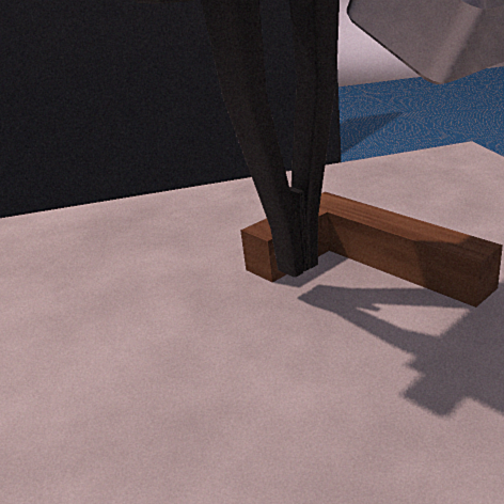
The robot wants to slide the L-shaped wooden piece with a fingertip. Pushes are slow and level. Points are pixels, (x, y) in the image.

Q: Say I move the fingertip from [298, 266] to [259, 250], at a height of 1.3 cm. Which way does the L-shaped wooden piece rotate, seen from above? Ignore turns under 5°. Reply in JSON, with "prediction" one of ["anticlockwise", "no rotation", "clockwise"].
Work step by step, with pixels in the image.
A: In the image, it goes mostly left.
The center of mass is at [361, 242].
The push's line passes below the center of mass.
Pushing left, below the center of mass, turns it clockwise.
Answer: {"prediction": "clockwise"}
